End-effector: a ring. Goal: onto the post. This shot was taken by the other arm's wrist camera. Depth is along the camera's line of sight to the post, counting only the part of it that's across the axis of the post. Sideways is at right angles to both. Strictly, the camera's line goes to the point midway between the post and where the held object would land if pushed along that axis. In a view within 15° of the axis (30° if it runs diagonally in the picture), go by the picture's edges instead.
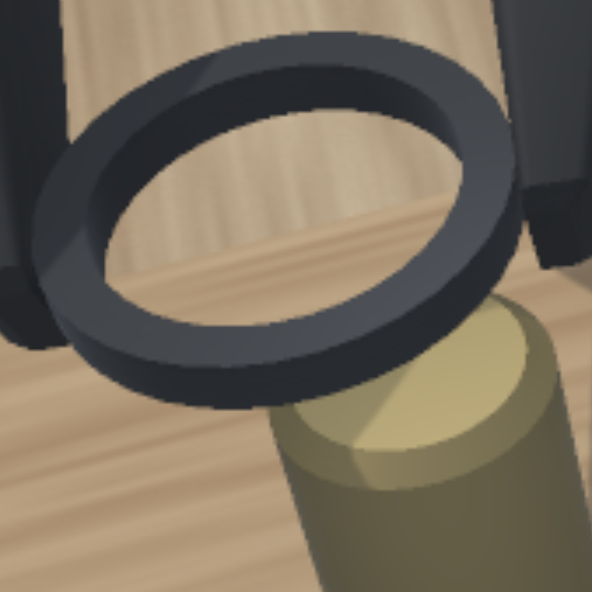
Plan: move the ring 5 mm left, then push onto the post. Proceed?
No. That move goes the wrong way. Tilt the ring's back end 2 degrees right, pivoting on its lower end. Move the ring 5 mm right. Then push it straight on.
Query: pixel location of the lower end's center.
[292, 235]
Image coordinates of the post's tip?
[409, 364]
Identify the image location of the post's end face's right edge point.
[523, 334]
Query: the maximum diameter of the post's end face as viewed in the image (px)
240 px
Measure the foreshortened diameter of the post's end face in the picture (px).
159 px
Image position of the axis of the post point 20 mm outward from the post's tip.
[357, 166]
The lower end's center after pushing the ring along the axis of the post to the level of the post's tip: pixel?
[336, 390]
